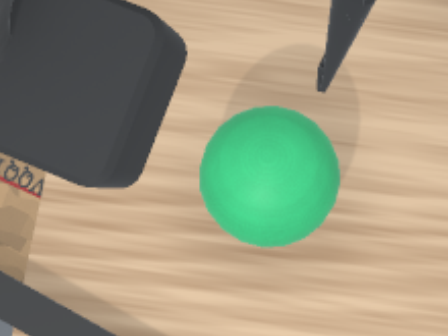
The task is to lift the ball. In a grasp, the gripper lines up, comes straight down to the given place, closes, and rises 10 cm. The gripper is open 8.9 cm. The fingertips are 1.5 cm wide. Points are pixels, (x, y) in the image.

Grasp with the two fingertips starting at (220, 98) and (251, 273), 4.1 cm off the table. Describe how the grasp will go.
It's held firmly, and lifts cleanly.
